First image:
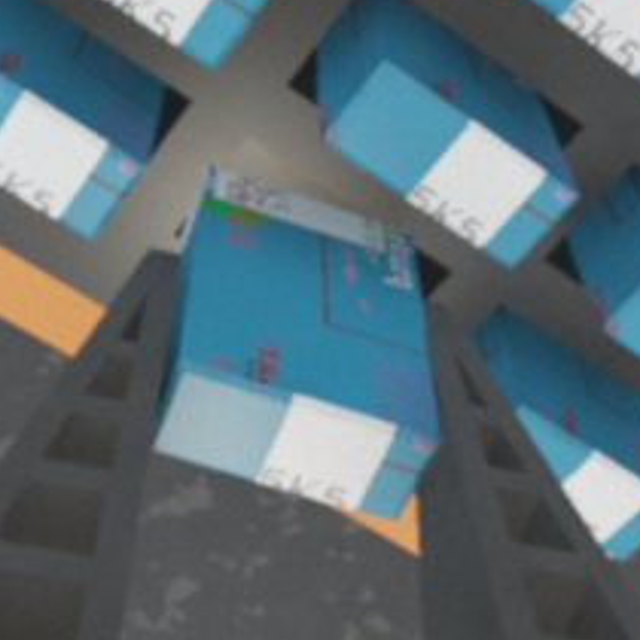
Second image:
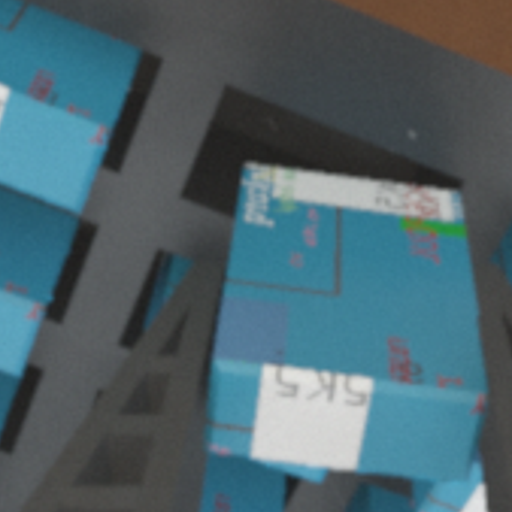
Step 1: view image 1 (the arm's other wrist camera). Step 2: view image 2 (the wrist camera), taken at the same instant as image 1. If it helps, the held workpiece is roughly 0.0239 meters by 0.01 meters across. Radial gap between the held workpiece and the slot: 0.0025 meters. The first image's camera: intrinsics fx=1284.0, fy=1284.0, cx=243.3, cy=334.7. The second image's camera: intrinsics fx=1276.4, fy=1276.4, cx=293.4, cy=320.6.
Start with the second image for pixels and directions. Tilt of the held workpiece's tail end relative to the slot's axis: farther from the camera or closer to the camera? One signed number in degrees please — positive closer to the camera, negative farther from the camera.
0
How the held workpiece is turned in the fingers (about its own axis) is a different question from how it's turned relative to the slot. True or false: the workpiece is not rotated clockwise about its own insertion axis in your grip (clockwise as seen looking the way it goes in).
False
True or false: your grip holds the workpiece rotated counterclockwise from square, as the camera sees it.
False
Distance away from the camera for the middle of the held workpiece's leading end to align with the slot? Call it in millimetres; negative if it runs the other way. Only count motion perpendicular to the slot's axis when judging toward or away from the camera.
-3
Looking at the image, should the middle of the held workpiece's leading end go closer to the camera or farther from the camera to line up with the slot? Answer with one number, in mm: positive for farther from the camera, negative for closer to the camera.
-3
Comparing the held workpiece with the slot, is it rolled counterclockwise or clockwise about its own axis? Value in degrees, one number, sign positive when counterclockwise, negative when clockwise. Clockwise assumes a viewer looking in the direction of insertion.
15
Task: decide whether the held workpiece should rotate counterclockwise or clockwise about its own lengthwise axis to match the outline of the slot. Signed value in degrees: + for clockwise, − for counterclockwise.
15
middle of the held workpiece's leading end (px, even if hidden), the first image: [294, 233]
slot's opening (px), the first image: [313, 253]
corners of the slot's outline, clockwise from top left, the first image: [247, 135], [453, 271], [373, 359], [172, 235]
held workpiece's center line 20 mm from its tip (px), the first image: [293, 327]
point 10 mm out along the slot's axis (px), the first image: [314, 297]
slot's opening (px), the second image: [320, 189]
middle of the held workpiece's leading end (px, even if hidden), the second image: [345, 215]
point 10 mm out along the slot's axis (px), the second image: [318, 231]
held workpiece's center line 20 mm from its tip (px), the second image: [344, 308]
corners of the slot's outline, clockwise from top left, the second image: [225, 83], [465, 181], [408, 286], [178, 197]
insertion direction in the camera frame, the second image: [0.04, -0.53, 0.85]
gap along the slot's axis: 1 mm
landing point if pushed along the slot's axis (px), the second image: [345, 210]
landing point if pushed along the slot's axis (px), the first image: [294, 228]
